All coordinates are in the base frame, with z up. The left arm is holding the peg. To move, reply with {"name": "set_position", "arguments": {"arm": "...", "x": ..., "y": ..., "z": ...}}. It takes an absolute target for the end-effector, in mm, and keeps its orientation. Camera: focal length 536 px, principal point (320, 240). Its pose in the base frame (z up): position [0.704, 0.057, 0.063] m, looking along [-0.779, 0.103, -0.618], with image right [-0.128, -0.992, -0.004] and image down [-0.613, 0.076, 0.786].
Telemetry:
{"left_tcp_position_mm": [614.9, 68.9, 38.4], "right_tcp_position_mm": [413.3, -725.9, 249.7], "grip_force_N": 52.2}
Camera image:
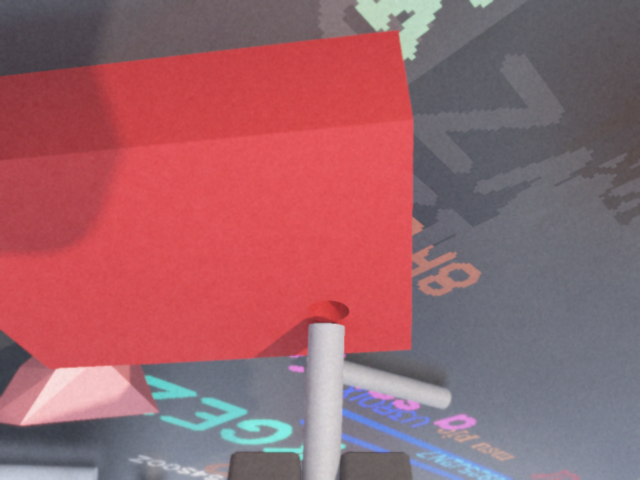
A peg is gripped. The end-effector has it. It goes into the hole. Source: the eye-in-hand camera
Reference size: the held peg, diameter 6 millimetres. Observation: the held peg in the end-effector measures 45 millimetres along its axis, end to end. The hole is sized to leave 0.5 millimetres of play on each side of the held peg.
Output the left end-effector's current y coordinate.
68.9 mm
